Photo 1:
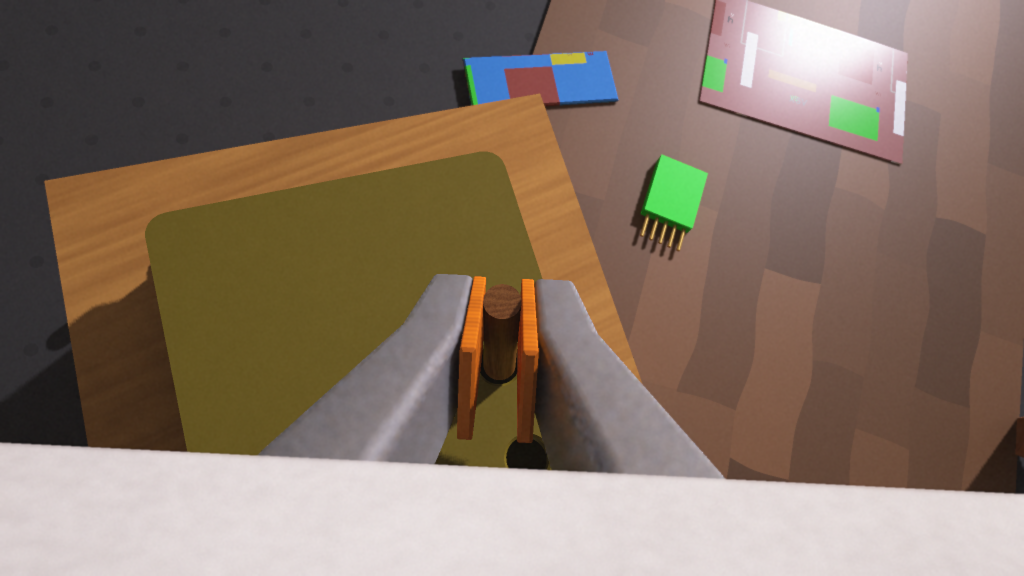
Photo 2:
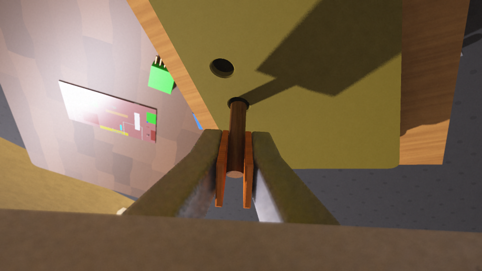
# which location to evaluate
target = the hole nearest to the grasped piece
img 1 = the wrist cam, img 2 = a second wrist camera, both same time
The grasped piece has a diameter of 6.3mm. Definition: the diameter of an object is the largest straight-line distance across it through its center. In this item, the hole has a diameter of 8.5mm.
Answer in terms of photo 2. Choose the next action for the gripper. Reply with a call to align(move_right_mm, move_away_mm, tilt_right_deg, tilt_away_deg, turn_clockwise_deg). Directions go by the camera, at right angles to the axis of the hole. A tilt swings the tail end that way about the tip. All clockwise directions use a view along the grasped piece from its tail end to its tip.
align(0.1, 0.7, -10, -6, 0)
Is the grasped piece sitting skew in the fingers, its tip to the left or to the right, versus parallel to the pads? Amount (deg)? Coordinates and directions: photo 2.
0 deg
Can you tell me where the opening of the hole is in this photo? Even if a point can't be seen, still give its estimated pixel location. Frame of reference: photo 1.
(499, 362)
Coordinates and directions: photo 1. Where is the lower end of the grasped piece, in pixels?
(499, 365)
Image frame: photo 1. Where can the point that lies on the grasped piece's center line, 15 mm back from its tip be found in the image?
(500, 335)
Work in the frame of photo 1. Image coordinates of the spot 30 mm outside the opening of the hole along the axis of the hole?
(530, 322)
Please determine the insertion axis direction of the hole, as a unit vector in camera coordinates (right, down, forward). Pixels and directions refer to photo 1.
[-0.19, 0.31, 0.93]
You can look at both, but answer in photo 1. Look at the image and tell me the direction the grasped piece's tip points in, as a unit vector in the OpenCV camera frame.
[-0.03, 0.44, 0.90]
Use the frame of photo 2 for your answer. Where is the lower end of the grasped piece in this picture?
(238, 105)
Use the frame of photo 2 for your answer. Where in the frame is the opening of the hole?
(238, 105)
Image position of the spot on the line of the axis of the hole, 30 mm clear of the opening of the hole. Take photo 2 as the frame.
(221, 167)
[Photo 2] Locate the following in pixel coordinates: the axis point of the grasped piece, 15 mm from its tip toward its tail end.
(236, 138)
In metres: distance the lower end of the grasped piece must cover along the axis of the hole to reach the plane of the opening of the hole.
0.0008 m
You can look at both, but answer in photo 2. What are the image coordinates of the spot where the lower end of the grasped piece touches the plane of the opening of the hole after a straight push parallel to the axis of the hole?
(238, 104)
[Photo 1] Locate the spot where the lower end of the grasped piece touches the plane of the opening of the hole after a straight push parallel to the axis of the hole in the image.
(498, 365)
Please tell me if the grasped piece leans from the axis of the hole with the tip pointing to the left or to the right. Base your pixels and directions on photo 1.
right
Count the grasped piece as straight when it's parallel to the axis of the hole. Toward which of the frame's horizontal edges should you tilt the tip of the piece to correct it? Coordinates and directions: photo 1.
Toward the top edge
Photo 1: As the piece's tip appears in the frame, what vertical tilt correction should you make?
Tip tilted up
